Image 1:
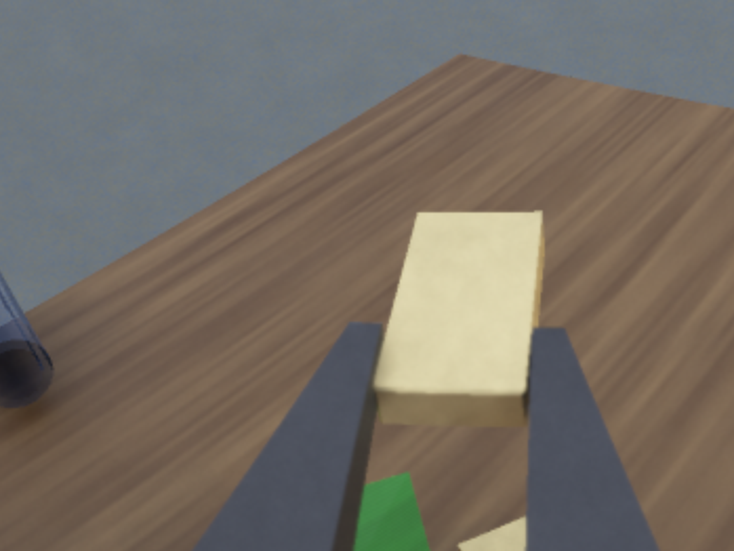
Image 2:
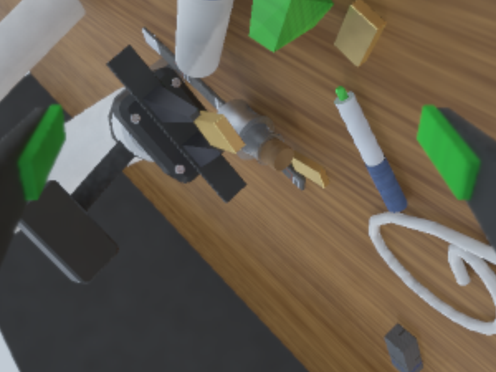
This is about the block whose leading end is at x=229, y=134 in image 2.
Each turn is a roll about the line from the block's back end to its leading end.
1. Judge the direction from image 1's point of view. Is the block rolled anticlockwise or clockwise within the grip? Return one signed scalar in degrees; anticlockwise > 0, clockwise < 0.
3
